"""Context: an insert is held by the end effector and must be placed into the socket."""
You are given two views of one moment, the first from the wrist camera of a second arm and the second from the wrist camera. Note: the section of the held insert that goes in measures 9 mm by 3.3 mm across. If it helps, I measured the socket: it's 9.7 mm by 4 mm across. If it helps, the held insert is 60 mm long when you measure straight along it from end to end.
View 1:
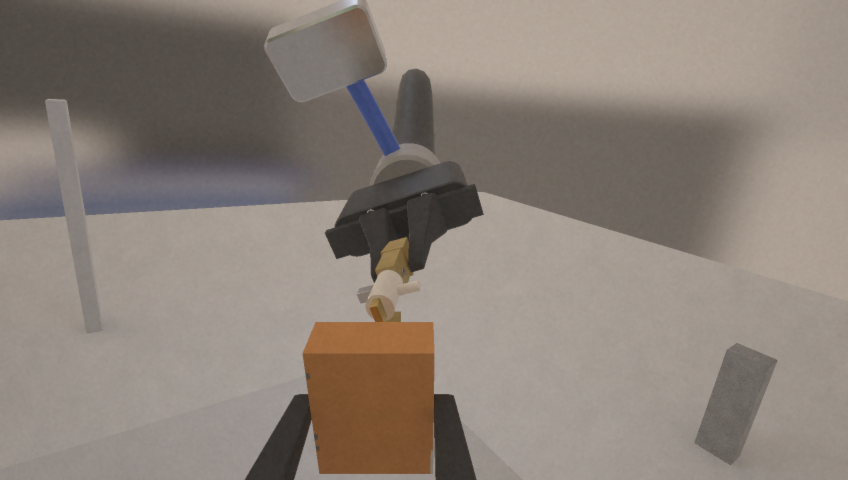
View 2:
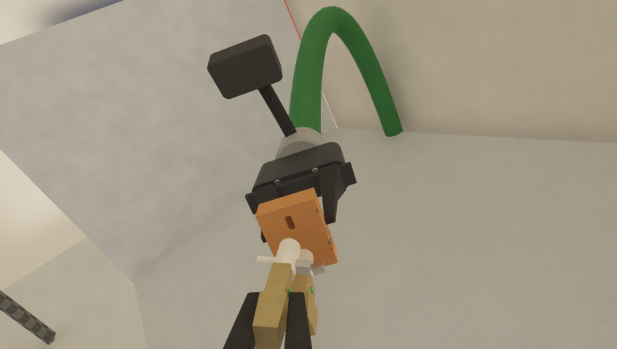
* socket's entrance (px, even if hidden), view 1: (377, 349)
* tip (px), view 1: (376, 316)
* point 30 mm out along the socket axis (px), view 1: (384, 302)
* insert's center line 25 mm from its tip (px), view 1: (389, 283)
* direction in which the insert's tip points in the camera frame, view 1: [-0.11, 0.39, -0.91]
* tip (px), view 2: (291, 241)
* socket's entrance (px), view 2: (290, 223)
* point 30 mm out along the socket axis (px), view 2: (286, 253)
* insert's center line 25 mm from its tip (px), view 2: (283, 273)
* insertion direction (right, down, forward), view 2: [0.00, -0.38, 0.93]
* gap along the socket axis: 20.1 mm
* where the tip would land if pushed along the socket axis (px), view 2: (293, 222)
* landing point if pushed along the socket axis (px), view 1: (370, 350)

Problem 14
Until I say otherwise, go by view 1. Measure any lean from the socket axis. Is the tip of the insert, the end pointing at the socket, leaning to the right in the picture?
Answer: No

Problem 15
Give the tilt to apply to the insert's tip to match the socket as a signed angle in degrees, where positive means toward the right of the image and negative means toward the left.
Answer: +6°

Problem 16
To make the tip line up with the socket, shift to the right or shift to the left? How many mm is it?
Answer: 2.1 mm right

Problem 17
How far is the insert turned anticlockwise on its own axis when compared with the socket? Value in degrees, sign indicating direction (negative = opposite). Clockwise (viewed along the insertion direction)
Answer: -18

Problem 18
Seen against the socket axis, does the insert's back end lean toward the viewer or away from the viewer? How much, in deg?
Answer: 1° toward
